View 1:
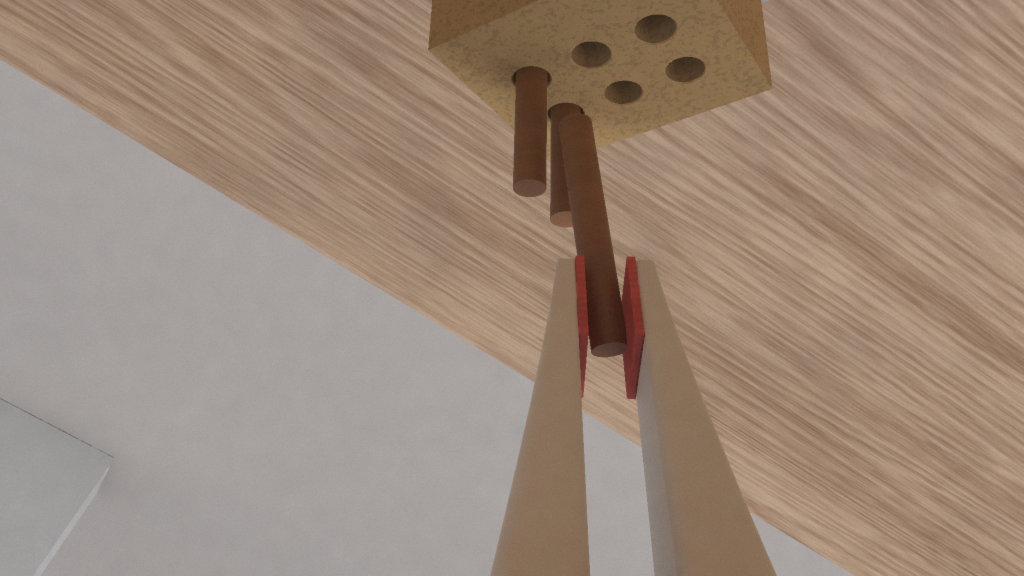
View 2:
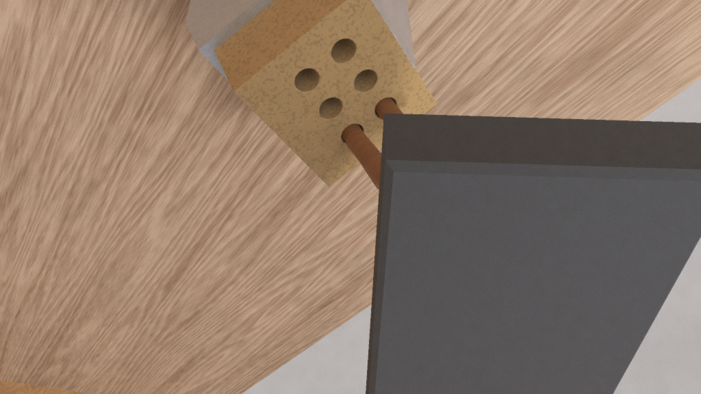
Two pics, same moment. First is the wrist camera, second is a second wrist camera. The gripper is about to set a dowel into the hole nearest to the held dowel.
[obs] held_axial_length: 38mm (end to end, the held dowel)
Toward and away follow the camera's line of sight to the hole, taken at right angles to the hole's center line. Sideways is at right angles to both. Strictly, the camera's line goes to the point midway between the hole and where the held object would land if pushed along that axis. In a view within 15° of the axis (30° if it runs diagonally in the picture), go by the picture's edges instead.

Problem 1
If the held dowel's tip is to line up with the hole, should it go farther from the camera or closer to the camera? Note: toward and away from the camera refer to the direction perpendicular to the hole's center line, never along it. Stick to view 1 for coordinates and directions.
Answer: closer
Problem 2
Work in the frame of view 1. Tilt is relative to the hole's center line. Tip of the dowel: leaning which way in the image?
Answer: Left
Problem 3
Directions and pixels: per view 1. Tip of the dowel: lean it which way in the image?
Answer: Right
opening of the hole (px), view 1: (590, 55)
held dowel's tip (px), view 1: (575, 123)
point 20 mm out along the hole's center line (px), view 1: (592, 160)
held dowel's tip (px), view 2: (356, 140)
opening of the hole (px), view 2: (331, 108)
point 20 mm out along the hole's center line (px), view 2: (361, 153)
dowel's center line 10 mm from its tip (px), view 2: (372, 159)
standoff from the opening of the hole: 11.7 mm
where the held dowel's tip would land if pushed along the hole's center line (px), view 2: (339, 115)
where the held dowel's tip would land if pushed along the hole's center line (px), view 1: (574, 64)
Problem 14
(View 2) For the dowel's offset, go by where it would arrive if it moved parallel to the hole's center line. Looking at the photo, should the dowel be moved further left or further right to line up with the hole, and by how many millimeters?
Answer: Further left, 0.7 mm
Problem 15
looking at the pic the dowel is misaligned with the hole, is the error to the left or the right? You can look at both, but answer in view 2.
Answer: to the right
